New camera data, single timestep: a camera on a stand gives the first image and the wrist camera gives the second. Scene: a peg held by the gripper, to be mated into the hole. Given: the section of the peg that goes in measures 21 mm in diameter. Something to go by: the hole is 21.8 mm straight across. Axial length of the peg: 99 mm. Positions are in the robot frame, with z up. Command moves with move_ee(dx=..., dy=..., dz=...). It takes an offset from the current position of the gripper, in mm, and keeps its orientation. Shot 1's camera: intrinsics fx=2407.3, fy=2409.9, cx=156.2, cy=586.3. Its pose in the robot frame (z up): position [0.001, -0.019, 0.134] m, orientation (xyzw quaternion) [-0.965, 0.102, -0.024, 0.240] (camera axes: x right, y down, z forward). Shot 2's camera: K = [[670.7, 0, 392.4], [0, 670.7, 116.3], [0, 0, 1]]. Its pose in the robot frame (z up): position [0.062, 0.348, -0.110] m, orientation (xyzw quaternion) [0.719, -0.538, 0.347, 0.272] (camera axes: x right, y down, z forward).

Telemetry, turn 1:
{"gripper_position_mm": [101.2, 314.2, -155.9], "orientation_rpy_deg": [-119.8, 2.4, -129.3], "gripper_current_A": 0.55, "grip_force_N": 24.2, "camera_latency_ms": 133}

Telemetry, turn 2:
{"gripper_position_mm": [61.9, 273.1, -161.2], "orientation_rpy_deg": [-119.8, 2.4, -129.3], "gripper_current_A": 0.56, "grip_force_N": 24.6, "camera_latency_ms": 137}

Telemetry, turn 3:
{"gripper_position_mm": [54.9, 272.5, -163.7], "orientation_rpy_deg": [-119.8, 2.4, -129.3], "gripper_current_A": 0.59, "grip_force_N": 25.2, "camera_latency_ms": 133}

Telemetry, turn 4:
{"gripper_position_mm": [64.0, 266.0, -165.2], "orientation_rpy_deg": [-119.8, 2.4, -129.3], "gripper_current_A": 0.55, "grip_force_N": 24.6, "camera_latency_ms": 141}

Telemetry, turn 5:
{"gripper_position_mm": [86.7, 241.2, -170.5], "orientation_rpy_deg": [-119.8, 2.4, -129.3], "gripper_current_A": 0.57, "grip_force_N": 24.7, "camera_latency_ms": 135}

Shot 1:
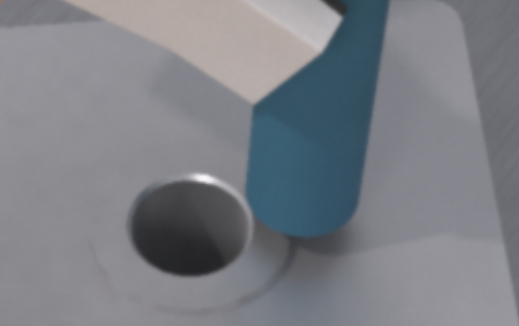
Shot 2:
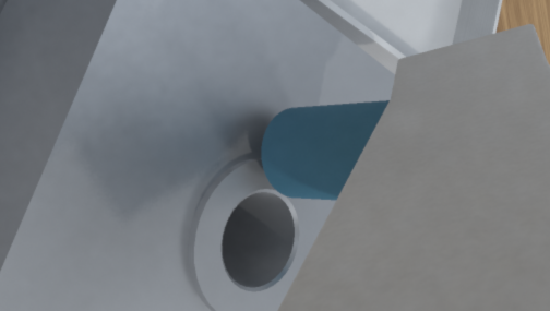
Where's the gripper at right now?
[86.7, 241.2, -170.5]

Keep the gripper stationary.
move_ee(dx=0.0, dy=0.0, dz=0.0)

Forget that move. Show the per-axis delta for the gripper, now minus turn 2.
[24.8, -31.9, -9.3]
